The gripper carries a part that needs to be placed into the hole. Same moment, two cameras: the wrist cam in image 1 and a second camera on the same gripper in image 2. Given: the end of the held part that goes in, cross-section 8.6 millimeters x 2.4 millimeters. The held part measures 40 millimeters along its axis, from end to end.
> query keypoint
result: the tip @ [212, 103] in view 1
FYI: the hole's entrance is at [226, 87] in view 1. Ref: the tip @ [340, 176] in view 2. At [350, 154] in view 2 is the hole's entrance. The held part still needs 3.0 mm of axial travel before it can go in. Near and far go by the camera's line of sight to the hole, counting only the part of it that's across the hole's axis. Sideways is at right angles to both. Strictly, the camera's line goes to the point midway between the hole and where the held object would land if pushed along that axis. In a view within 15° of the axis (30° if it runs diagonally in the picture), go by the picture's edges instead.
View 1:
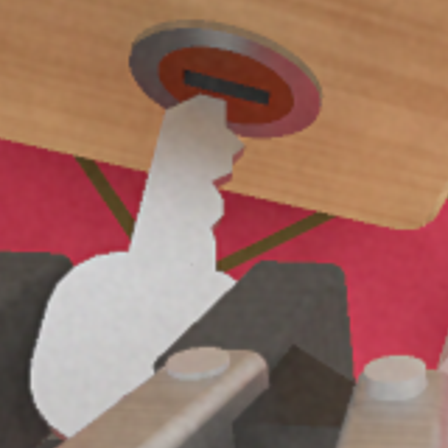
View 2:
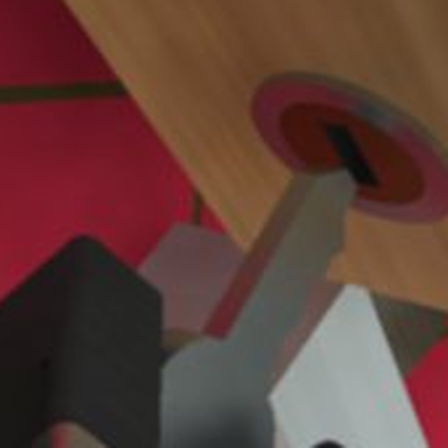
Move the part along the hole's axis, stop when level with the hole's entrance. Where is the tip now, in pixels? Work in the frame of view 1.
[218, 80]

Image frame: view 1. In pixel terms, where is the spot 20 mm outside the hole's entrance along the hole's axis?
[190, 248]

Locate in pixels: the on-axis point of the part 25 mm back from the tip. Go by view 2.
[202, 420]

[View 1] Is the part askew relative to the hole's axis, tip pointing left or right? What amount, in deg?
0°

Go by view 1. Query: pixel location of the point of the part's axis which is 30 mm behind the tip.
[151, 360]

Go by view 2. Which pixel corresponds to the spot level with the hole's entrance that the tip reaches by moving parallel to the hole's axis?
[355, 149]

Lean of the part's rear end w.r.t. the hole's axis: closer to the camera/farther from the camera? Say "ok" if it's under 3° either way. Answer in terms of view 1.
ok

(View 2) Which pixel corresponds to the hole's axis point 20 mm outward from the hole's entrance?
[246, 340]

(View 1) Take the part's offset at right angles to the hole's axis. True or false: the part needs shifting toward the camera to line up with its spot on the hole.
False

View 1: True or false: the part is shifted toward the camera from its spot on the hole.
True

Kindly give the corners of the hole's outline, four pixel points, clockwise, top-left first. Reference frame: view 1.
[183, 68], [270, 91], [268, 105], [182, 83]

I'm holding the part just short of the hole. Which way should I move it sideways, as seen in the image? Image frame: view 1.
Right.

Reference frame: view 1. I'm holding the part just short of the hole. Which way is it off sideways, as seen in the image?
Left.

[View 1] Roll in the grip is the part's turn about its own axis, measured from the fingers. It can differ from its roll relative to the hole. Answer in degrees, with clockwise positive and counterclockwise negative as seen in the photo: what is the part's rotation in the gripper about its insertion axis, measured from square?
+25°

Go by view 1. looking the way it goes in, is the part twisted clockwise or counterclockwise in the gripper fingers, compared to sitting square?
clockwise

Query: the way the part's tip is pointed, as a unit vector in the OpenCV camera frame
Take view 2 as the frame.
[0.50, -0.73, 0.45]
